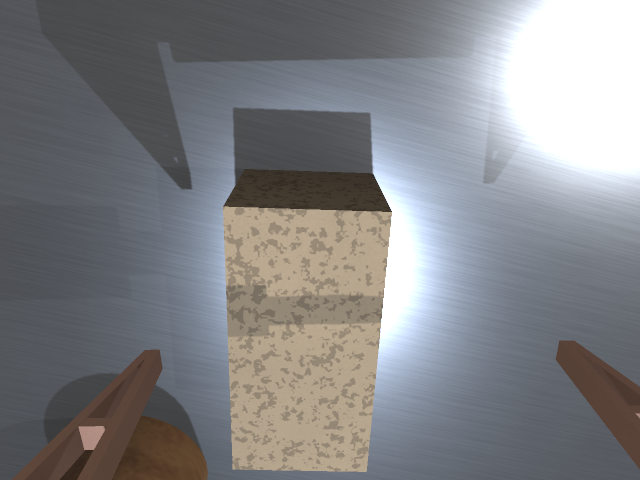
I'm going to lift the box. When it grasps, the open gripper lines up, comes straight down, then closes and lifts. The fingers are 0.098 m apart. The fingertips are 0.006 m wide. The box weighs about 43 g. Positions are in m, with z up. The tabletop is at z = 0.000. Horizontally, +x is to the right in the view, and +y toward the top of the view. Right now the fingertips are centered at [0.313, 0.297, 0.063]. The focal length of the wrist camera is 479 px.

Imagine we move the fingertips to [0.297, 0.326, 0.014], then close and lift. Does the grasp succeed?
Yes.

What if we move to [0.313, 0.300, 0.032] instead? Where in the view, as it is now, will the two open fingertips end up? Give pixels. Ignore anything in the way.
[189, 291] and [511, 284]

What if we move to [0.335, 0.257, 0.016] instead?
[273, 374] and [537, 368]
